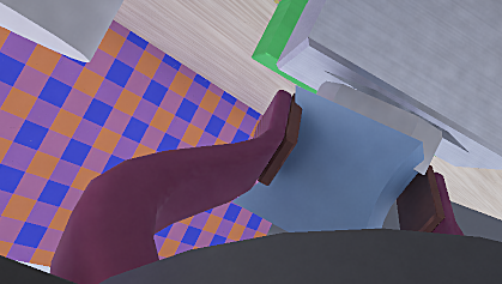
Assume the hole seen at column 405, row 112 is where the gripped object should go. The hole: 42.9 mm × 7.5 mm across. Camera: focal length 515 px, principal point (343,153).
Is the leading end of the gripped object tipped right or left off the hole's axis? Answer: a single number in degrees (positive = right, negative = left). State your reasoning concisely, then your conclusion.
Leading end at (381,102)
30 mm back along its center line: (319,222)
If it were straight, that would be at (323,224)
The difference has a component of 4.7 px left
At about 4.58 px/mm, that's 4.7 / 4.58 = 1.0 mm
Its tail end leans asin(1.0 / 30) = 2° that way, so its leading end points right
Answer: 2
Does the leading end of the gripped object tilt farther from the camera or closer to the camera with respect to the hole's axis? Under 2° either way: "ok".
ok
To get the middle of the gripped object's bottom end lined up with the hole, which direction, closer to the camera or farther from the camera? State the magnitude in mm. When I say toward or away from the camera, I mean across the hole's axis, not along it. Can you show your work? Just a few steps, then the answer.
Leading end at (381,102), hole at (405,112)
Gap along the axis ≈ 1.4 mm
Pushed straight in, it lands at (383,97)
Its miss has a component of 4.7 px closer to the camera
Scale that way ≈ 1.09 px/mm
Offset = 4.7 / 1.09 = 4.3 mm
Answer: farther, 4.3 mm
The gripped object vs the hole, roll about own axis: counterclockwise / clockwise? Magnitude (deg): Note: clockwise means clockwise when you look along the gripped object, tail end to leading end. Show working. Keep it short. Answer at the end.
Across its leading end, its midline runs from (326,79) to (439,128)
Matched to the hole, that would run from (328,69) to (431,133)
So it's rolled about 31° counterclockwise
Answer: counterclockwise, 31°
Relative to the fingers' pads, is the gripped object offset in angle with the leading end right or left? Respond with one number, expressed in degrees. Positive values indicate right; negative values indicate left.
2
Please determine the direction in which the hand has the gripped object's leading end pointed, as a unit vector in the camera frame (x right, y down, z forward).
[0.46, -0.88, 0.14]
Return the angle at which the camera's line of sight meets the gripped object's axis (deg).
75°
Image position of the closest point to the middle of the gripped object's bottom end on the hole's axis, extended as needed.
(403,117)
